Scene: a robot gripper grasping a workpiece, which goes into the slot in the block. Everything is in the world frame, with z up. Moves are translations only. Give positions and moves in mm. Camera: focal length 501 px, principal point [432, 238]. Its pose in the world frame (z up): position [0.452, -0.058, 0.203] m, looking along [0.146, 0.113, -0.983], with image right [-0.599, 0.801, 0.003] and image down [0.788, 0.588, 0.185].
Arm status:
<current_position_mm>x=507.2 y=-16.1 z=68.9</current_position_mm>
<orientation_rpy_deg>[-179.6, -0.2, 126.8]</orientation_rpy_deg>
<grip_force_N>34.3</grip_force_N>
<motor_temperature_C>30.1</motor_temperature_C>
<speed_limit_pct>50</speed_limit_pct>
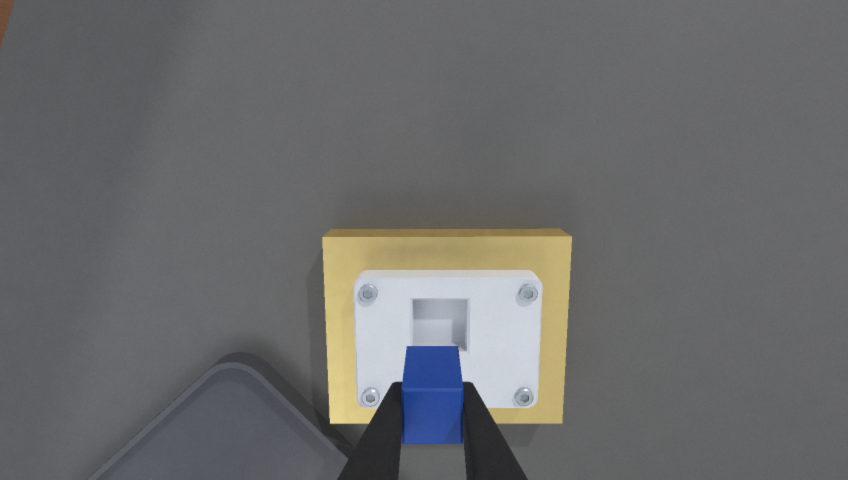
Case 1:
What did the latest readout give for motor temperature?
30.1 C

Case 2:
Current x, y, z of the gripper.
x=507.2 y=-16.1 z=68.9

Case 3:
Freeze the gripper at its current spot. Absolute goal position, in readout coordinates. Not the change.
x=507.2 y=-16.1 z=68.9
